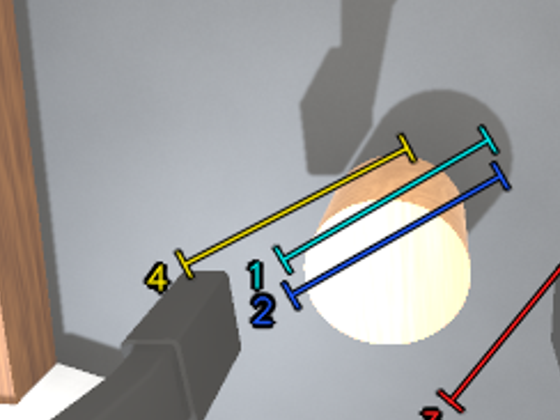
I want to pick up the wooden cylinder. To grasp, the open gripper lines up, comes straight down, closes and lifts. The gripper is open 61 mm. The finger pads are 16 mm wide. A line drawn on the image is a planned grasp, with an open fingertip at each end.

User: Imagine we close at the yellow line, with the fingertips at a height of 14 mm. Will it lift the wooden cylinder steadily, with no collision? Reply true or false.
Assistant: false
